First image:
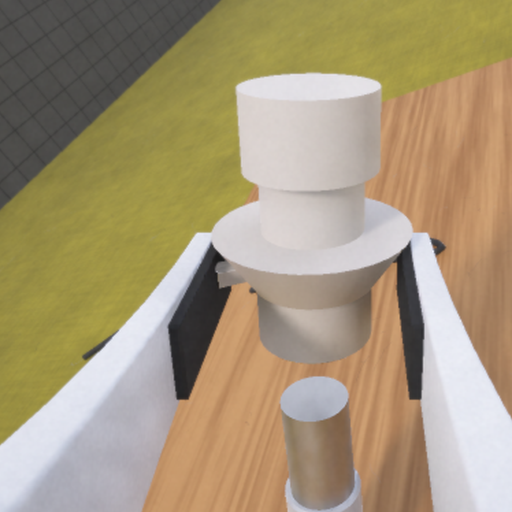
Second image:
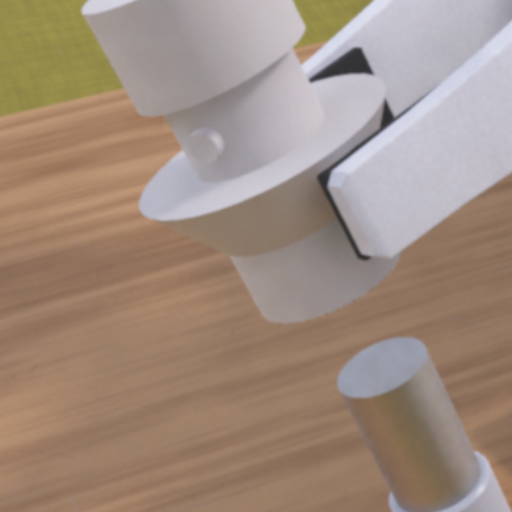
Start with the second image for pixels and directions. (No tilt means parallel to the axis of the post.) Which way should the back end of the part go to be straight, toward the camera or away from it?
Toward the camera, by 3°.
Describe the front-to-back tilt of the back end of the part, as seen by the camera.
Leaning away from the camera
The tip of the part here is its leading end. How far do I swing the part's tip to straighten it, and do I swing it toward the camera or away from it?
3°, away from the camera
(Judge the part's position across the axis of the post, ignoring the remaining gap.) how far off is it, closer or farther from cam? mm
farther, 1.5 mm
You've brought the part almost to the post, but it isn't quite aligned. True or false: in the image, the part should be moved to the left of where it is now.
False
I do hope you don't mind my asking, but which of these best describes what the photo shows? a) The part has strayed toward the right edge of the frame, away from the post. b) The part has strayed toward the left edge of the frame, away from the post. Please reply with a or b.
b
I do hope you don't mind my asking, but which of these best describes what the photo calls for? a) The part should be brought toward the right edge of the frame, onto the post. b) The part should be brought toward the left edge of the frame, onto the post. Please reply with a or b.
a
